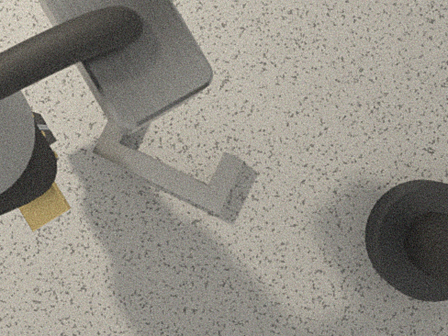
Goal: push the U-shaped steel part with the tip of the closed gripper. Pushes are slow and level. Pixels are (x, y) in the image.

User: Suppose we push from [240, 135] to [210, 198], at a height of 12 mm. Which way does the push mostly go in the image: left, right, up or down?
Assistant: down

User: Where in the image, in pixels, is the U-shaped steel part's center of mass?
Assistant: [164, 163]

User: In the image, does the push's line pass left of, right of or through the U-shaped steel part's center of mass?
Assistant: Right of it

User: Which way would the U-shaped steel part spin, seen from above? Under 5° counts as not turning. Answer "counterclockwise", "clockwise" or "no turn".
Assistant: clockwise
